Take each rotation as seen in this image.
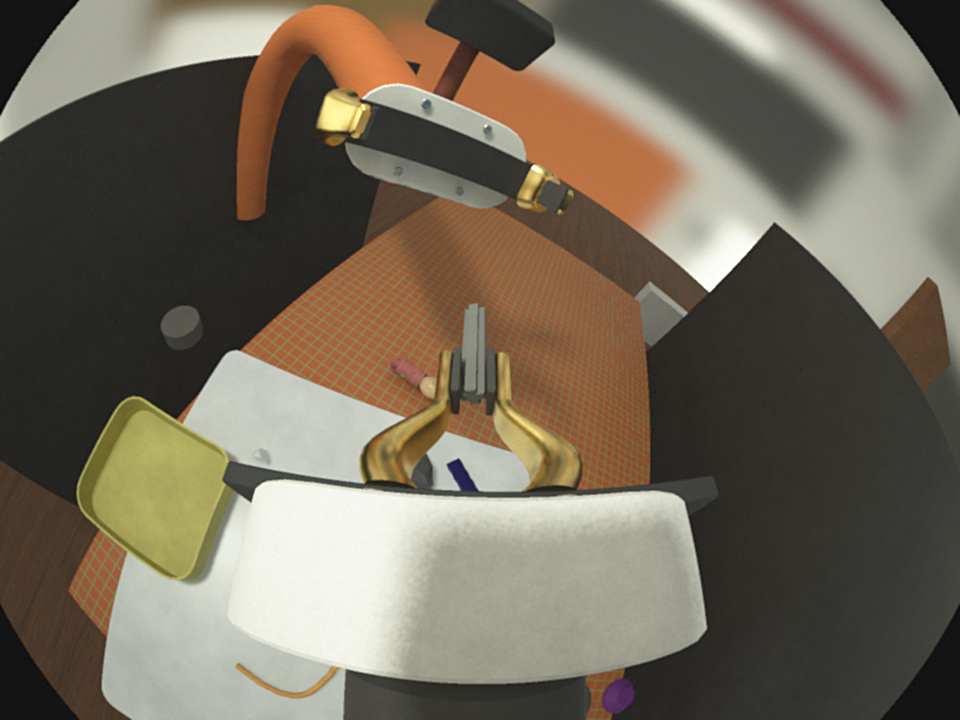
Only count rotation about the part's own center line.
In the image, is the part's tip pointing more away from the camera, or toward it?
Away
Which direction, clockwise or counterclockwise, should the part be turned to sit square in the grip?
Clockwise
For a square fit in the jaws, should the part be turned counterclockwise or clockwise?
Clockwise
